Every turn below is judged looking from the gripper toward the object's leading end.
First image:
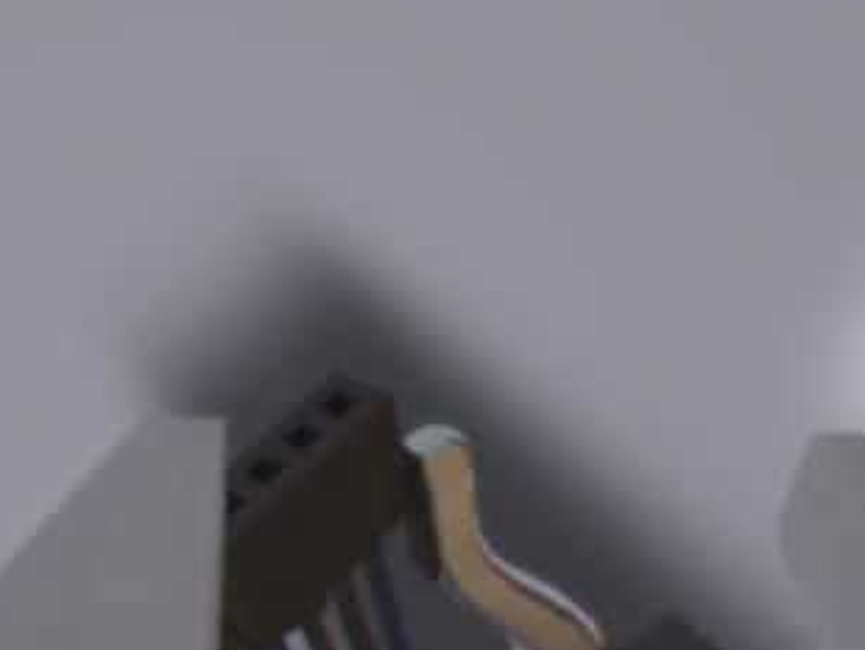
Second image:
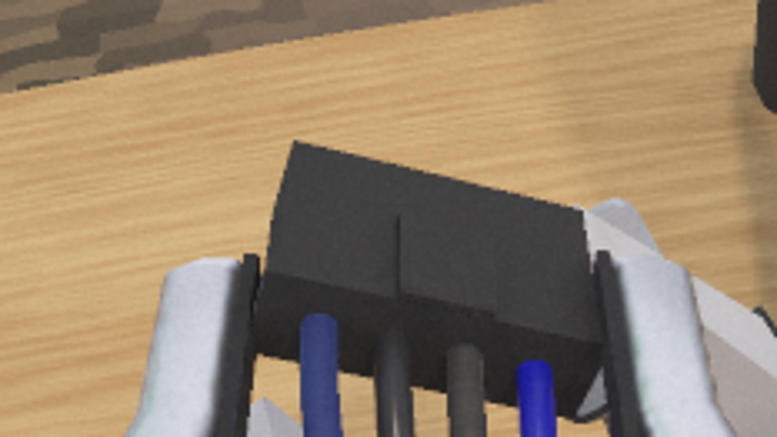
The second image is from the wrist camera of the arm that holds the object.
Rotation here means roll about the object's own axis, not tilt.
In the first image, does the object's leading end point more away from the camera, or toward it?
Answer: toward
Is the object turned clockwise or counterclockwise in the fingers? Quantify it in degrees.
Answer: clockwise, 17°
